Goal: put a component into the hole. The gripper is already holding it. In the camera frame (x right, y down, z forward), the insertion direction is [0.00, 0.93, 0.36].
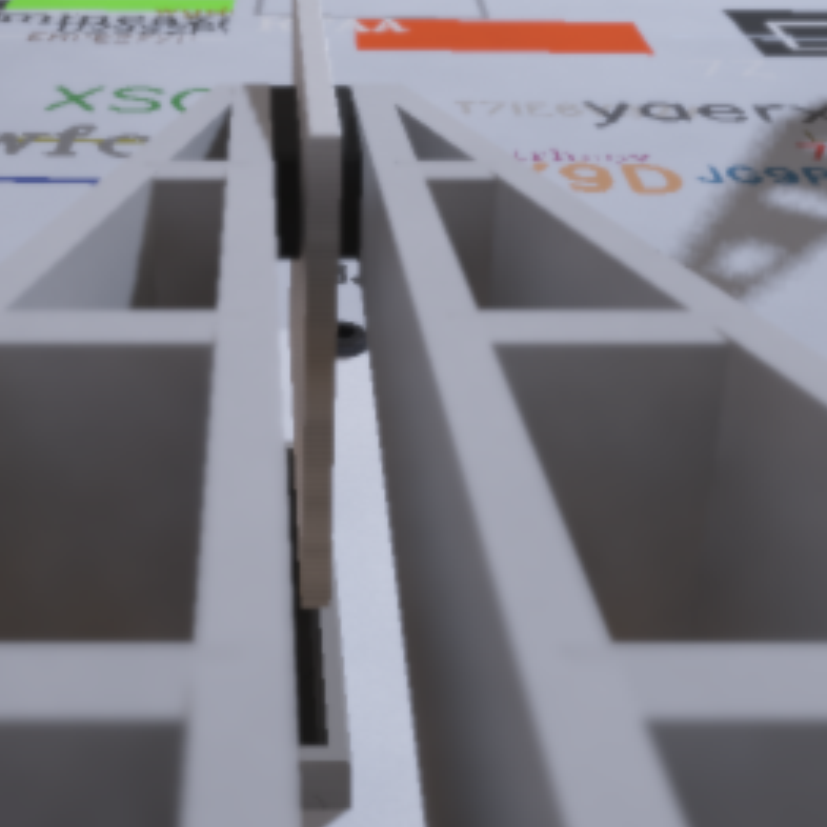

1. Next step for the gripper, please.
It's lined up and straight, so slide it straight in.
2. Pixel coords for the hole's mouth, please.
(304, 575)
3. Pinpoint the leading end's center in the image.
(306, 453)
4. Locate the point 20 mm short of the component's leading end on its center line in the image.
(309, 260)
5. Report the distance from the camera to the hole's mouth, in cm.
14.3 cm
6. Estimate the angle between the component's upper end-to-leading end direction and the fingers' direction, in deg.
90
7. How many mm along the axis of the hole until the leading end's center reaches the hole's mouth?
14 mm
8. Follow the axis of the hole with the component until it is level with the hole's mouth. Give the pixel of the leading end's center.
(304, 575)
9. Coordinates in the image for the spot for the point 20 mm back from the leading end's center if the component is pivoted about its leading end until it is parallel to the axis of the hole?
(309, 260)
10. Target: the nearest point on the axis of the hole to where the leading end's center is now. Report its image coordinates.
(306, 453)
